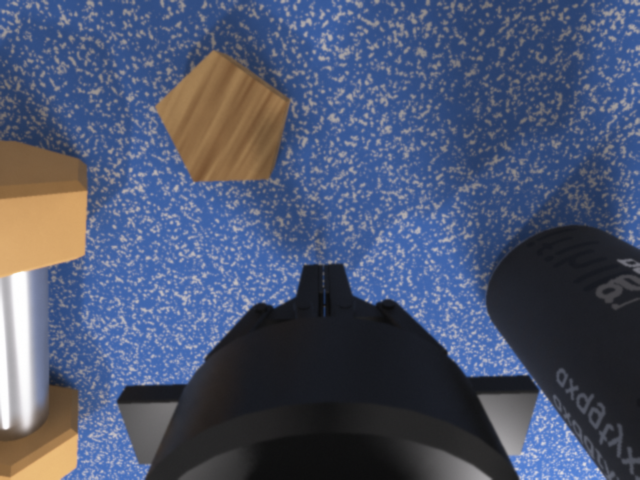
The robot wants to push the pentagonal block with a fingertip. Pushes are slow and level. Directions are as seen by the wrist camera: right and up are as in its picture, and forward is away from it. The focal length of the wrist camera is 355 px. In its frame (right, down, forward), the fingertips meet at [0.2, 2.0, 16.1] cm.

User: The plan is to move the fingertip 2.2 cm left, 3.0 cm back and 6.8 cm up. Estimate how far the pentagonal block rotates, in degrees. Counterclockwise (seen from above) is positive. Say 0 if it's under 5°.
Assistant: 44

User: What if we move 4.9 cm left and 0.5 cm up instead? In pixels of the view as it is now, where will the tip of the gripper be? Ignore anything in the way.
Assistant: [216, 271]
